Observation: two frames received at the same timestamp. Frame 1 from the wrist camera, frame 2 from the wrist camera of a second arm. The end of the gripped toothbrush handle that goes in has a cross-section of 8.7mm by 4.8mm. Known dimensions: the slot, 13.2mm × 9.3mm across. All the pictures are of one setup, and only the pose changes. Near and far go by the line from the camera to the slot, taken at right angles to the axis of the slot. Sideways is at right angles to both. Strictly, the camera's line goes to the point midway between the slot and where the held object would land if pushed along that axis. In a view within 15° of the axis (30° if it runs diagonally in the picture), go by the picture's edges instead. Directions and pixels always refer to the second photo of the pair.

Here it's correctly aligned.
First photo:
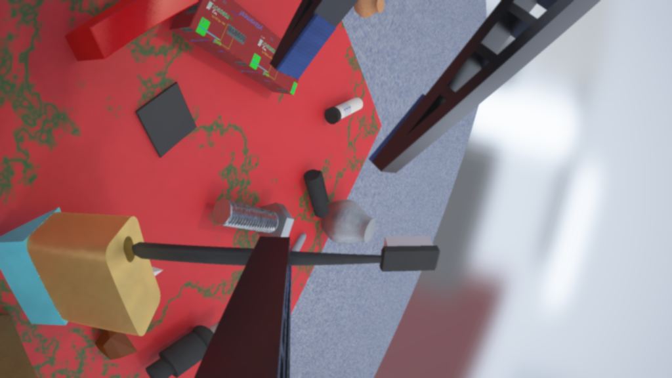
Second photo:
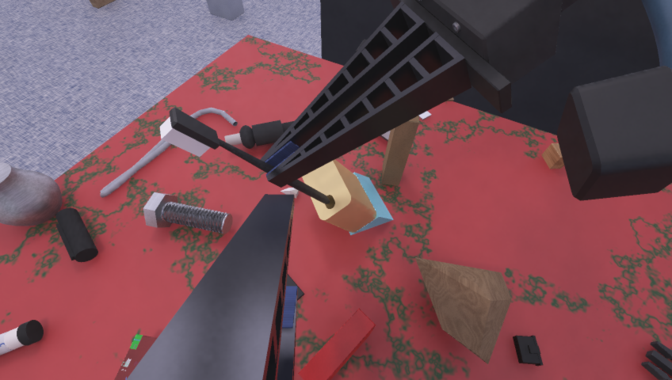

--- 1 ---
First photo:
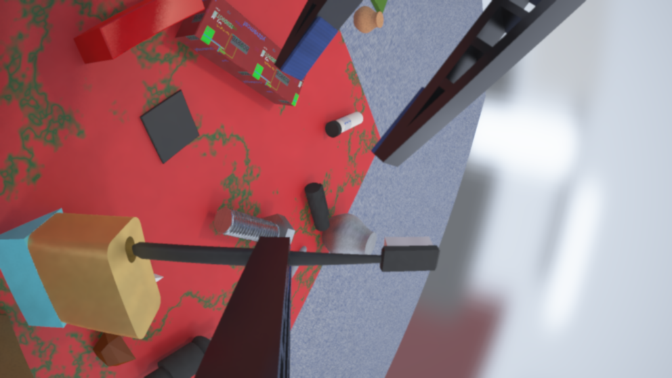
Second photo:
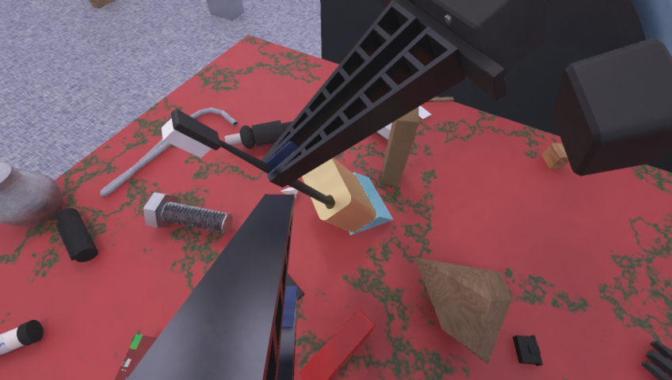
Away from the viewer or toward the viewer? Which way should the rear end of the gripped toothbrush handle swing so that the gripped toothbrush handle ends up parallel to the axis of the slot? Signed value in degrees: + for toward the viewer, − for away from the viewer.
0
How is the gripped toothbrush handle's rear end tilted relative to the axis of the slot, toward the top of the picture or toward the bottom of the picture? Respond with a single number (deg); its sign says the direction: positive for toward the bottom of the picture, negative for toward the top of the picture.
0
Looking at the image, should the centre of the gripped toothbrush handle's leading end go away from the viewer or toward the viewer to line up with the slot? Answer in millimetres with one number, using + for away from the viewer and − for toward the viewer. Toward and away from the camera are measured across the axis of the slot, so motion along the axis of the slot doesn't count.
-0.1
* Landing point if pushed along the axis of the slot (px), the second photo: (329, 202)

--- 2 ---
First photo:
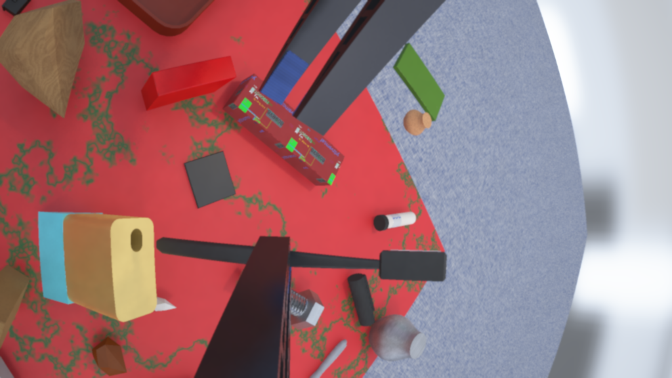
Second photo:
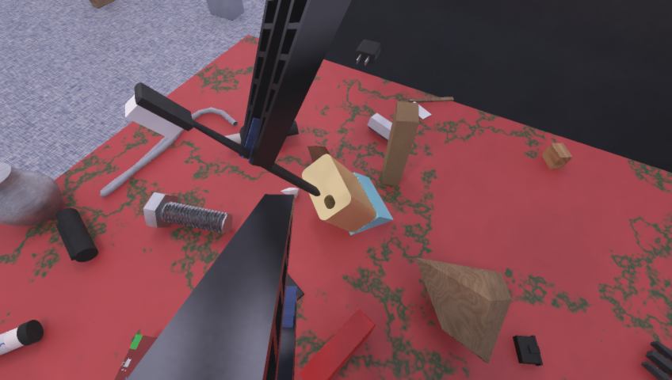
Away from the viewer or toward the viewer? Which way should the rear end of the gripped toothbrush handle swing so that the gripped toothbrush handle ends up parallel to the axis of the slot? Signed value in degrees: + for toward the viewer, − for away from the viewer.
0
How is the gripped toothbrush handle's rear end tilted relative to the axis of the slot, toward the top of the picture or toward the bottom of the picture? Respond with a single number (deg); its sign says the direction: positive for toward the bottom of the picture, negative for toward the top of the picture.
0
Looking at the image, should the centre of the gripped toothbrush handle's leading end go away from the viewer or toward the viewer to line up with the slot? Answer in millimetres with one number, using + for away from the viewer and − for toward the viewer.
0.7
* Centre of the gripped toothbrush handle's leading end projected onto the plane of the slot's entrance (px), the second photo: (331, 200)
